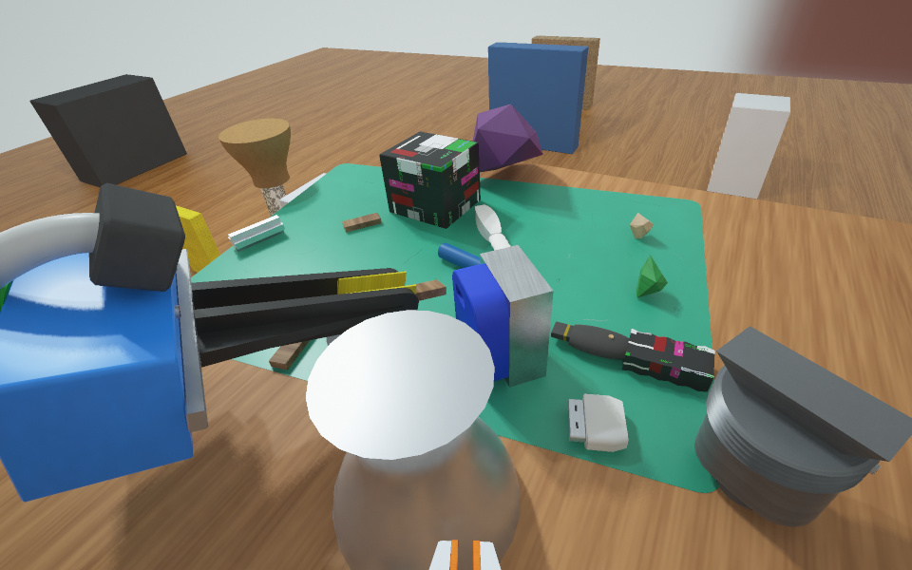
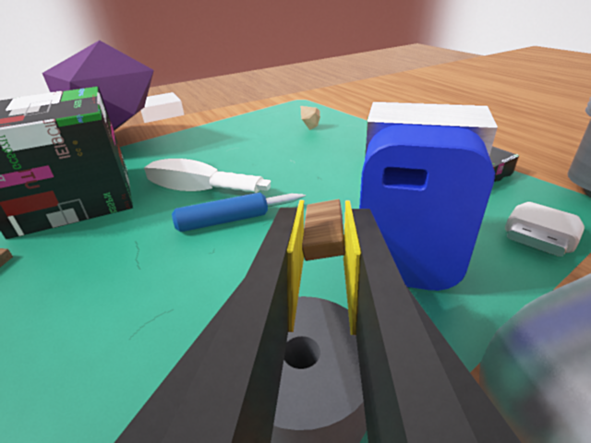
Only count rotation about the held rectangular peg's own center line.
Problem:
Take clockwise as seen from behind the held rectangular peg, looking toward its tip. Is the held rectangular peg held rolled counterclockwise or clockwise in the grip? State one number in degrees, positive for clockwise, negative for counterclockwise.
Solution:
-12
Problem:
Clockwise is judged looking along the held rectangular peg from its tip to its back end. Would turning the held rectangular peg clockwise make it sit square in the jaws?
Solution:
No
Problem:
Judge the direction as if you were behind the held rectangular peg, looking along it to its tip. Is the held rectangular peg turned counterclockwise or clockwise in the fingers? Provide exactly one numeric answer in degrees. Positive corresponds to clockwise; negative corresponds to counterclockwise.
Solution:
-12
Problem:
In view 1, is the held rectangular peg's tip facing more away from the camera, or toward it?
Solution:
Away
